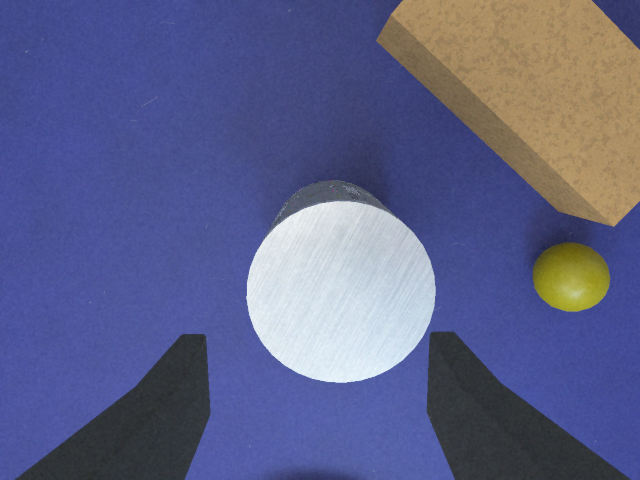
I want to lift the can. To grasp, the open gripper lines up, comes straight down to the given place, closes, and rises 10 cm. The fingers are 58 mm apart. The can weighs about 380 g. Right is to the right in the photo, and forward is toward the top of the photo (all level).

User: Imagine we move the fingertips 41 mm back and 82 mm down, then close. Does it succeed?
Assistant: No

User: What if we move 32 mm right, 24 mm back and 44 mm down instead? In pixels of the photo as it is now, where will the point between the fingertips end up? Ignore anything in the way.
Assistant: (406, 378)

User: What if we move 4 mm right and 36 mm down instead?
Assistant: (330, 325)

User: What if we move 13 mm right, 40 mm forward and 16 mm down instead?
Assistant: (362, 214)

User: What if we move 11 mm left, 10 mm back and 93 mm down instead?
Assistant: (292, 299)
